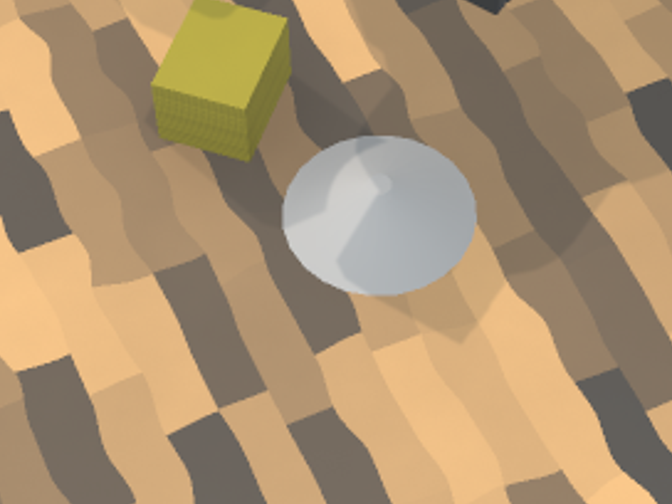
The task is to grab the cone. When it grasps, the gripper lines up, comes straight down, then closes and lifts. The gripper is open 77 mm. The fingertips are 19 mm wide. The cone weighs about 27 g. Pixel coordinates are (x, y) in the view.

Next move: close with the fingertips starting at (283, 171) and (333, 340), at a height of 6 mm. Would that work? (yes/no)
no
